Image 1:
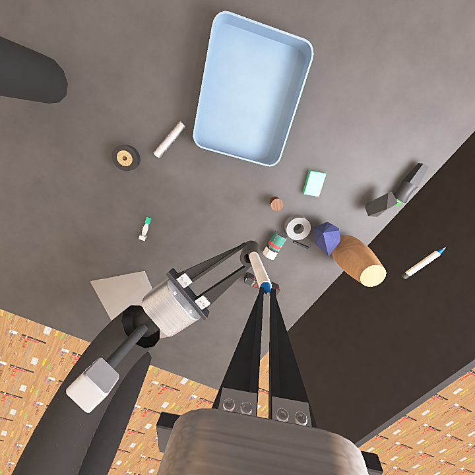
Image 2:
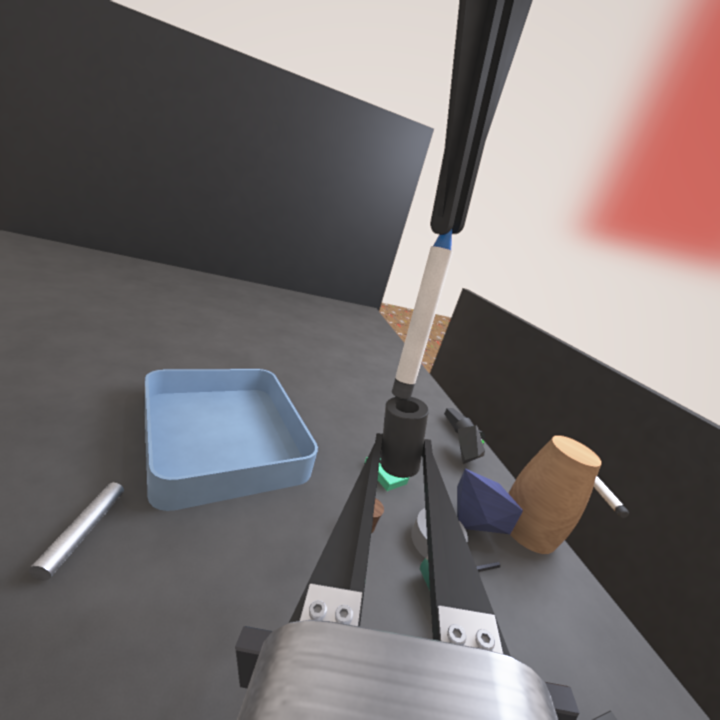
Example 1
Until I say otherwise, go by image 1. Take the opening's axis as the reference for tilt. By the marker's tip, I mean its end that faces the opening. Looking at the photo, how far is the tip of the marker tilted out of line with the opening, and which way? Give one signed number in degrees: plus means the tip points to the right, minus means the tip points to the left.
-12°
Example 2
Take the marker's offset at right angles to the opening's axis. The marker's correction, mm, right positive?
-2.8 mm
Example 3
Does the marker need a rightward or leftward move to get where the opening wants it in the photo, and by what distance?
Leftward, 2.8 mm
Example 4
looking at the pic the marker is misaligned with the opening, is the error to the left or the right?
to the right
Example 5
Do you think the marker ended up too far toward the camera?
Yes
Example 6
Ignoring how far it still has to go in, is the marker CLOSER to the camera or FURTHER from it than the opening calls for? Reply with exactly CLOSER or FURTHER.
CLOSER
